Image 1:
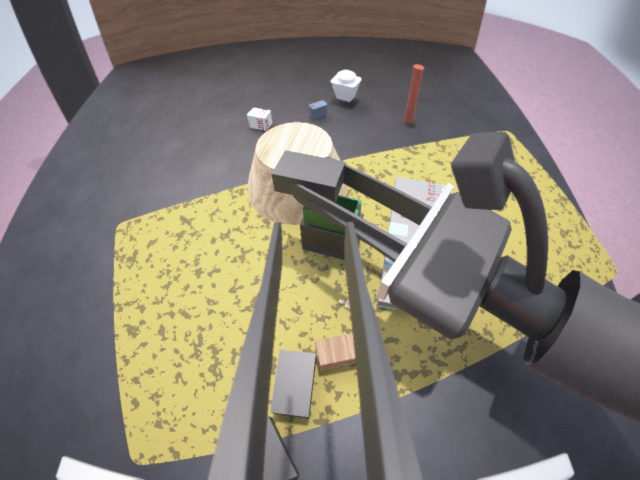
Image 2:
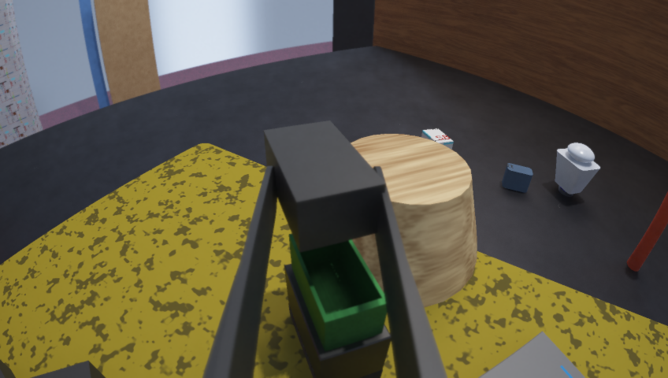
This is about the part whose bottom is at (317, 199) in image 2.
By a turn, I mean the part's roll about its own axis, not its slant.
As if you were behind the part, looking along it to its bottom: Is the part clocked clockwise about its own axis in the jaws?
No
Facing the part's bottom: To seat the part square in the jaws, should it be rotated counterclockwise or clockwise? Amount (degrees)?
Counterclockwise, 19 deg
